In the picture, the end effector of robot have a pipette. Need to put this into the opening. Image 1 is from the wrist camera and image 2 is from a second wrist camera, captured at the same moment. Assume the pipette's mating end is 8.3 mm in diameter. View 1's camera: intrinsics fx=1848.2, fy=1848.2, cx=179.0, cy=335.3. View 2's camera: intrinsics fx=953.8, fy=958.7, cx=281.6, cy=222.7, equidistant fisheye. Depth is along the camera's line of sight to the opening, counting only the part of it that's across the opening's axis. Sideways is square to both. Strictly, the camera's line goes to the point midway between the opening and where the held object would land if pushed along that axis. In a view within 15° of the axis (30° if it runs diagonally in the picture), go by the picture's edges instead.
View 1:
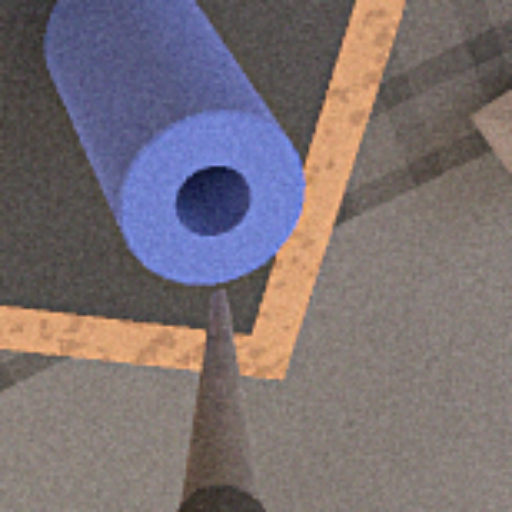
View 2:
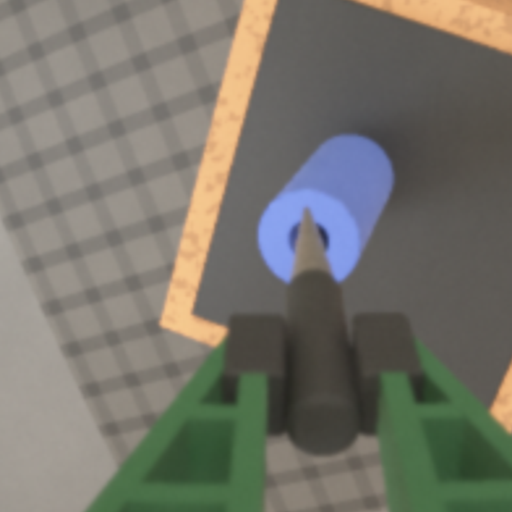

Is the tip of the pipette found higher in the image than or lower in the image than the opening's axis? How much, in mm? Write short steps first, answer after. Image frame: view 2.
Tip at (306, 210), opening at (308, 240)
Gap along the axis ≈ 6.5 mm
Pushed straight in, it lands at (313, 201)
Its miss has a component of 39.9 px up in the image
Scale that way ≈ 4.5 px/mm
Offset = 39.9 / 4.5 = 8.9 mm
So: higher, 8.9 mm
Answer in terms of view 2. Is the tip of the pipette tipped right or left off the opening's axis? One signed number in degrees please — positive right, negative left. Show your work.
Tip at (306, 210)
50 mm back along its center line: (314, 310)
If it were straight, that would be at (236, 306)
The difference has a component of 75.8 px right
At about 6.27 px/mm, that's 75.8 / 6.27 = 12.1 mm
Its tail end leans asin(12.1 / 50) = 14° that way, so its tip points left
So: -14
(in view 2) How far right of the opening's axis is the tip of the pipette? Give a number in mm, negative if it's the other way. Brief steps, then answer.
Tip at (306, 210), opening at (308, 240)
Gap along the axis ≈ 6.5 mm
Pushed straight in, it lands at (313, 201)
Its miss has a component of 4.4 px right
Scale that way ≈ 4.63 px/mm
Offset = 4.4 / 4.63 = 1.0 mm
So: +1.0
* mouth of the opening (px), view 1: (213, 201)
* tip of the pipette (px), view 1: (219, 295)
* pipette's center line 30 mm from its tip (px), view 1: (220, 441)
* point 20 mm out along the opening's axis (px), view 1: (258, 282)
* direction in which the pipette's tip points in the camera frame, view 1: [0.01, -0.51, 0.86]
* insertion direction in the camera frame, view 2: [0.24, -0.31, 0.92]
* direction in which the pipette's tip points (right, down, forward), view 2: [0.00, -0.32, 0.95]
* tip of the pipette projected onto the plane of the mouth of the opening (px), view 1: (206, 269)
